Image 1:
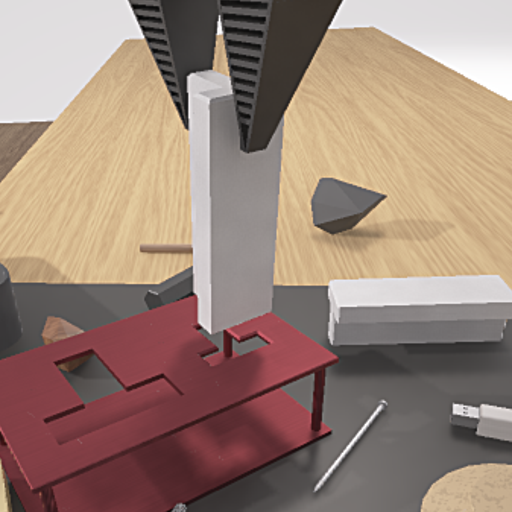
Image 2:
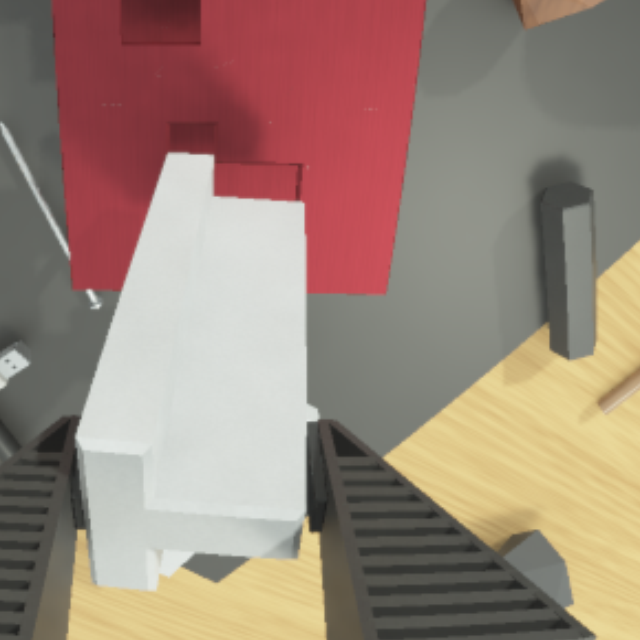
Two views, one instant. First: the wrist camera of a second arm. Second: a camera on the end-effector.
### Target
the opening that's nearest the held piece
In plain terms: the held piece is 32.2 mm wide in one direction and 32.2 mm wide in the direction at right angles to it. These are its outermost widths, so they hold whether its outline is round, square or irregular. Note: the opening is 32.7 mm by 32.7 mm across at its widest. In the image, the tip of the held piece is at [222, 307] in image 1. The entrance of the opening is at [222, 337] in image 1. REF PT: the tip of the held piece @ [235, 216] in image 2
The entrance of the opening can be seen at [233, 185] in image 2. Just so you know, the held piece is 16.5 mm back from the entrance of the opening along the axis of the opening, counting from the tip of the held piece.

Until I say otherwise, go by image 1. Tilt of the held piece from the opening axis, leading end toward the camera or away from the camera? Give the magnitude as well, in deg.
Away, 5°
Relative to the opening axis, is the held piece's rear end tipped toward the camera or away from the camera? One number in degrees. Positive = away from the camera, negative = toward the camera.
-5
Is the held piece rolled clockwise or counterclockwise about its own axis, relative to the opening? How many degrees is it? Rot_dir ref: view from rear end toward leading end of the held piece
0°
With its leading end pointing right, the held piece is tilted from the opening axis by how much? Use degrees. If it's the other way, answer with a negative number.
-2
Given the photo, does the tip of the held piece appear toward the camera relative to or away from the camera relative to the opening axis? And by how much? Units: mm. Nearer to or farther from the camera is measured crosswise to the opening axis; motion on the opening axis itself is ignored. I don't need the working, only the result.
Toward, 0.1 mm
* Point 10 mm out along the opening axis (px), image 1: [222, 319]
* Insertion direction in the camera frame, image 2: [0.01, -0.60, 0.80]
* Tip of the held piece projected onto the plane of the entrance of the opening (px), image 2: [233, 185]
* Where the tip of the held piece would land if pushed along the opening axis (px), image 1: [222, 337]
